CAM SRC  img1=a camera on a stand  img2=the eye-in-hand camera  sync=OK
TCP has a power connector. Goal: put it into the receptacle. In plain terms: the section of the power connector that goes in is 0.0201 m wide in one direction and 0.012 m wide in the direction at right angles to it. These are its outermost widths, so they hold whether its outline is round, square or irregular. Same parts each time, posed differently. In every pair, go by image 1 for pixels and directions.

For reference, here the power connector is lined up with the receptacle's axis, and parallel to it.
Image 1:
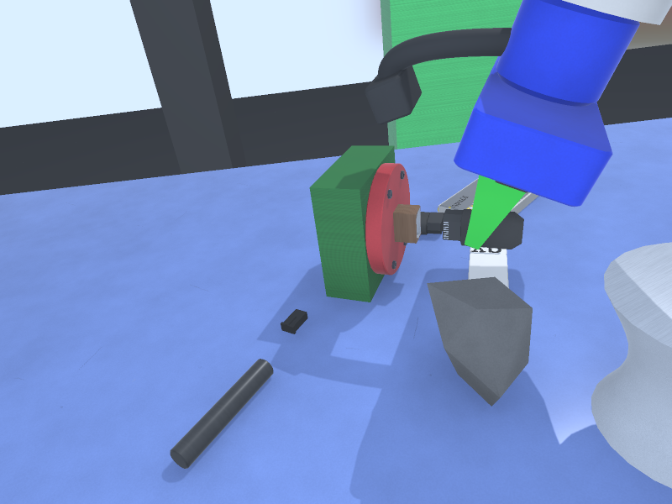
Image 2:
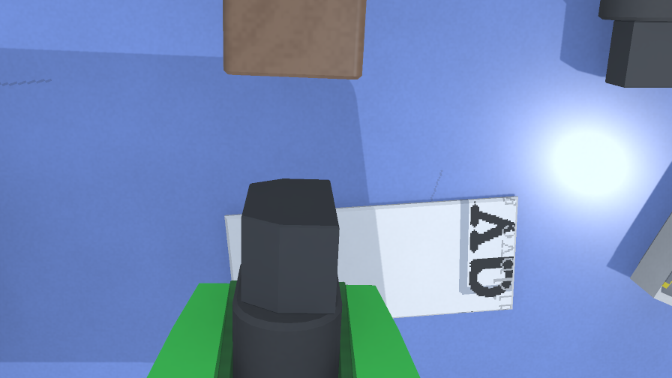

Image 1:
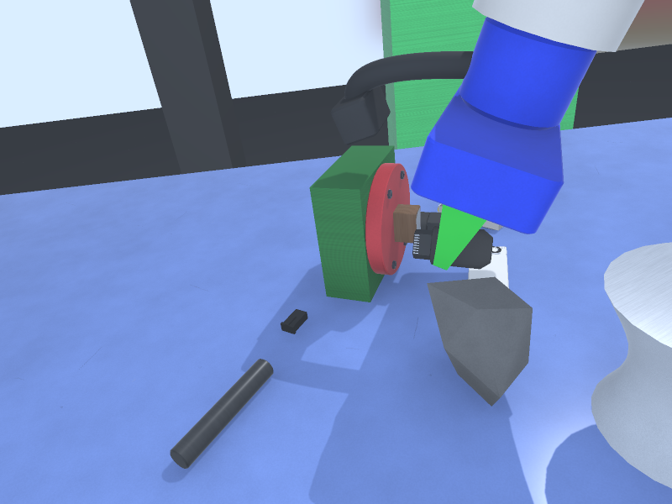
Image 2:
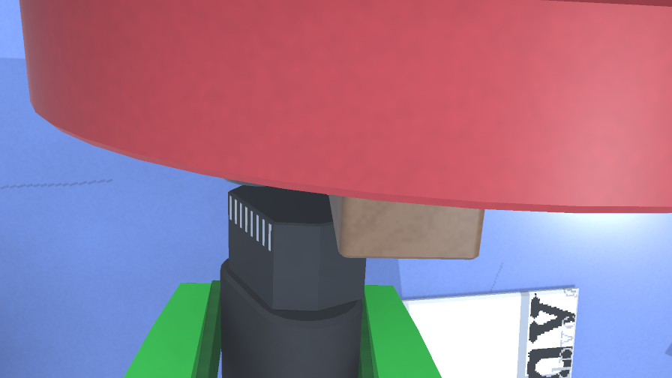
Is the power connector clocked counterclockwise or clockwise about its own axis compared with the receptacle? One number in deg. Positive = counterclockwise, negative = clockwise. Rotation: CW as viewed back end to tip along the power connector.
-29

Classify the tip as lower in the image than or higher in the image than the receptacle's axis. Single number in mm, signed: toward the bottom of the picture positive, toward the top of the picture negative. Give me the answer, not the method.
+14

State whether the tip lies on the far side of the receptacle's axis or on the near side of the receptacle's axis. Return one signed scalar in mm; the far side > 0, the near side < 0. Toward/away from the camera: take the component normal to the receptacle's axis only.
-7

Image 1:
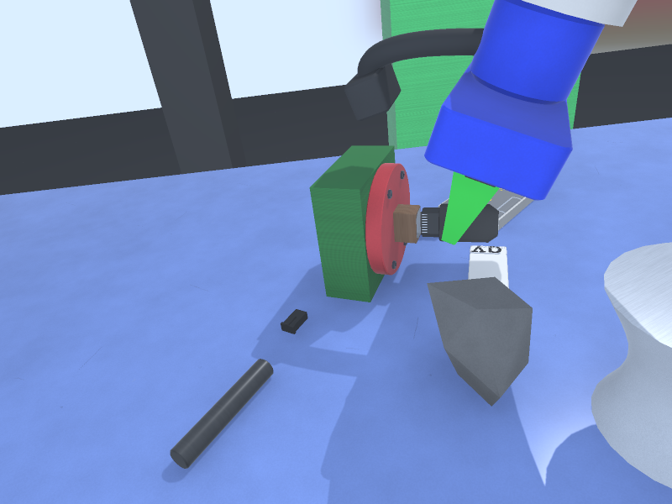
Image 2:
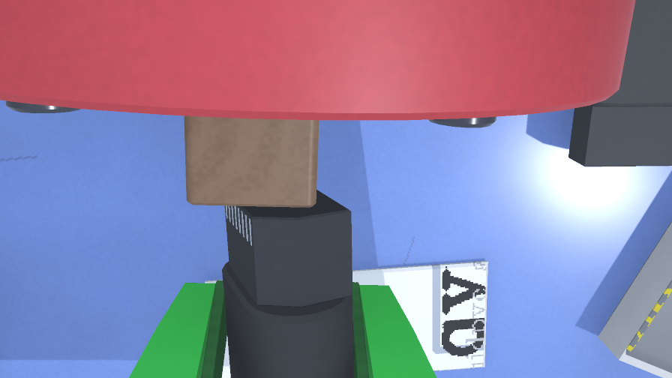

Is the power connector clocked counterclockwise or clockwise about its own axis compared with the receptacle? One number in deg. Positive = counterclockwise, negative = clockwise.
-21

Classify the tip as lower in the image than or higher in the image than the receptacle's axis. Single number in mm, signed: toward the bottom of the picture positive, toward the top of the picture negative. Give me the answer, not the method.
-2

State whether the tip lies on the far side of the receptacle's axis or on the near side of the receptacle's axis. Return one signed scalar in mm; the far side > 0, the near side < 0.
+3
